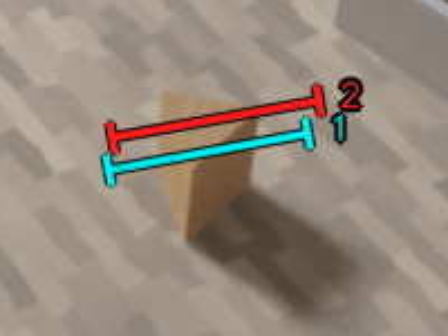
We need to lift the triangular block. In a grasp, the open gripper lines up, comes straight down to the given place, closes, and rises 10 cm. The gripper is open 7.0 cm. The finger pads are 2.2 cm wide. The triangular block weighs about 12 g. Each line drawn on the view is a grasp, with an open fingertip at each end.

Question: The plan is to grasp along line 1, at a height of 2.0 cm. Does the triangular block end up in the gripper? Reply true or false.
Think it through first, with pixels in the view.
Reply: Open fingertips: (108, 170) and (307, 133)
Way in: clear.
The fingers overlap it by 1.7 cm from their tips.
Width at the pads: 2.9 cm
Once gripped, the pads press on it head-on.
Weight: about 12 g
Center of mass: (201, 160), 0.3 cm horizontally from the middle of where it's gripped
The pads can hold that.
Answer: true
